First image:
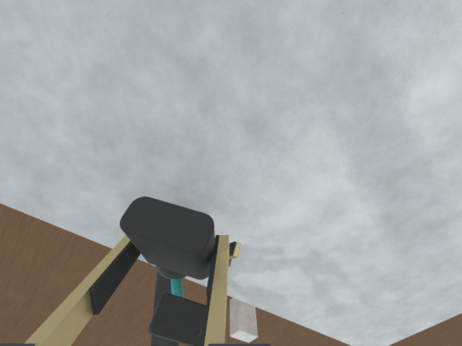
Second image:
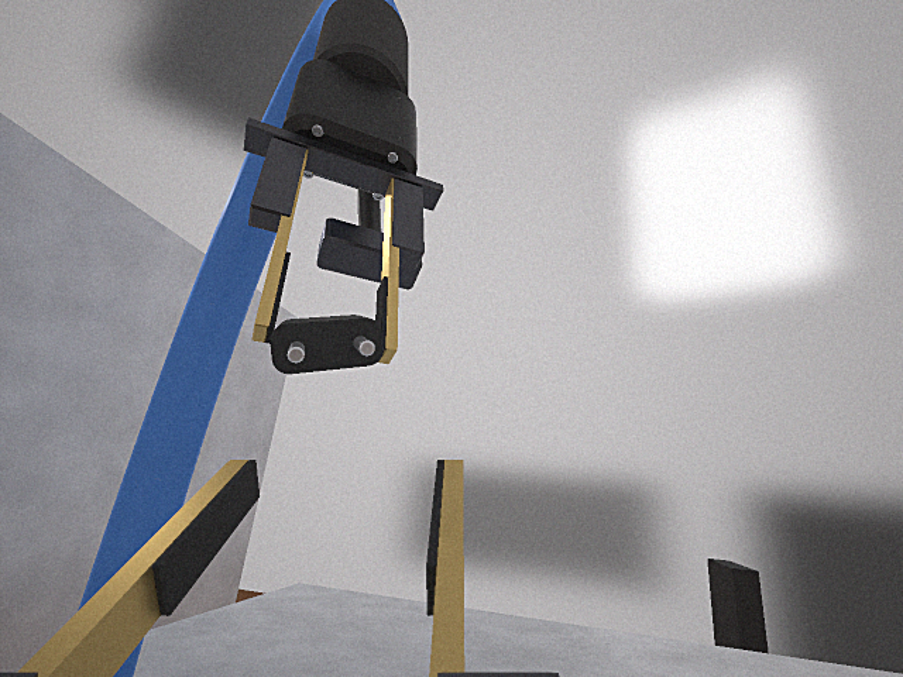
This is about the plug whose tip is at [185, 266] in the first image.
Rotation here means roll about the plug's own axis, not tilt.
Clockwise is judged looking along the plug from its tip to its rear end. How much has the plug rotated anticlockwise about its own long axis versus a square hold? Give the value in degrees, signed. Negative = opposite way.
16
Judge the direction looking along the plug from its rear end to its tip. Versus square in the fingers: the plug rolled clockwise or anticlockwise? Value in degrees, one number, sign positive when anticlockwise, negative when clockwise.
-16
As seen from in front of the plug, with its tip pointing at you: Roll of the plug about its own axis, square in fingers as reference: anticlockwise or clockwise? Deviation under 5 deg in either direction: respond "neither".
Anticlockwise
